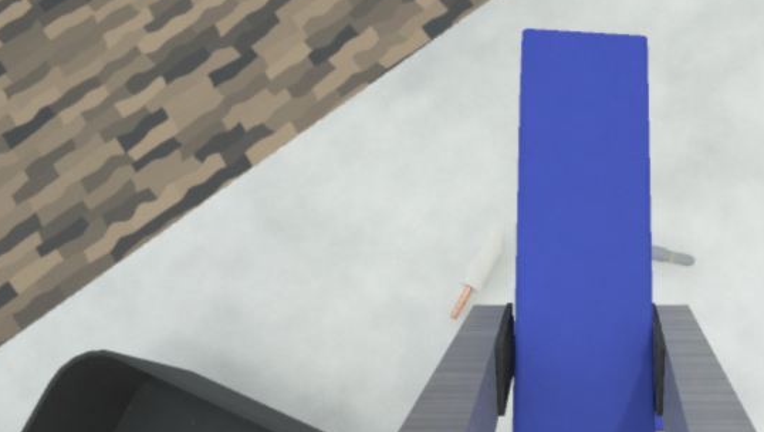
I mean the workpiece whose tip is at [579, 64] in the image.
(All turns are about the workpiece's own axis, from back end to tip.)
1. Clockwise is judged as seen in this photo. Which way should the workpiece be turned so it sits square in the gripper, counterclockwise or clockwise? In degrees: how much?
counterclockwise, 6 degrees
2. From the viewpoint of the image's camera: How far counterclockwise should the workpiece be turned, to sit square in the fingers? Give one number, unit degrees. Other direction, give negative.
6
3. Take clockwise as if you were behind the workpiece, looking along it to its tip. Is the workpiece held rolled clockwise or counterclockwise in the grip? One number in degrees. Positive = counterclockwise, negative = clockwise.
-6
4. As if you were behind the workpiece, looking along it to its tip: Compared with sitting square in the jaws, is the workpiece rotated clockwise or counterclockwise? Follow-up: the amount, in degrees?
clockwise, 6 degrees
